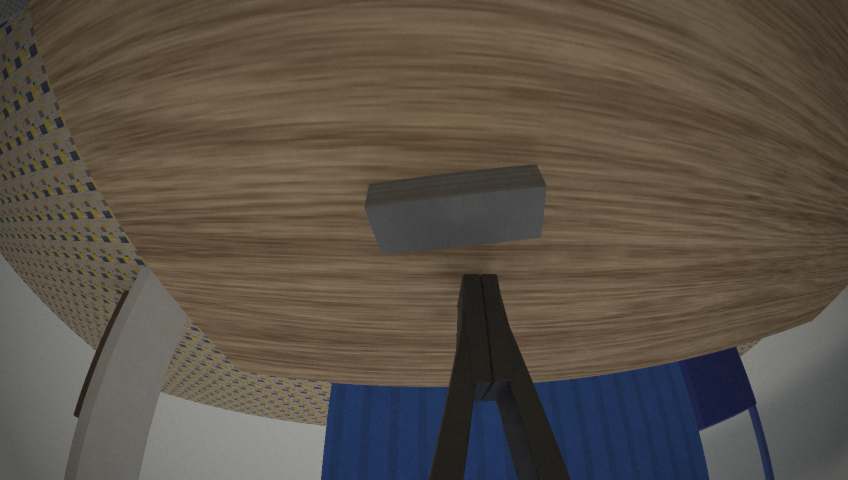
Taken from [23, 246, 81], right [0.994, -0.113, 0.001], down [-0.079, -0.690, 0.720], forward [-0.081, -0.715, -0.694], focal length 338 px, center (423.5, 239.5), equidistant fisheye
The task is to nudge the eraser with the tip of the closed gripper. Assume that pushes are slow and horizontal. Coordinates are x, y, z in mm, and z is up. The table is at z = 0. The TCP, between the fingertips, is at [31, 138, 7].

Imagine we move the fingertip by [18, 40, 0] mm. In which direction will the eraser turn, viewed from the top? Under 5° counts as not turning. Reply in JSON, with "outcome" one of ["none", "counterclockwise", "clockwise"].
{"outcome": "counterclockwise"}

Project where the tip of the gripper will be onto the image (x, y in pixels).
[534, 209]

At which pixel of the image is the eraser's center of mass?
[457, 210]

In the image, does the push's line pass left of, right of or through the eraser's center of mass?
Right of it

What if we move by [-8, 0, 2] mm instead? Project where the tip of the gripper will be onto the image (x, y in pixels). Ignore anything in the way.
[455, 296]
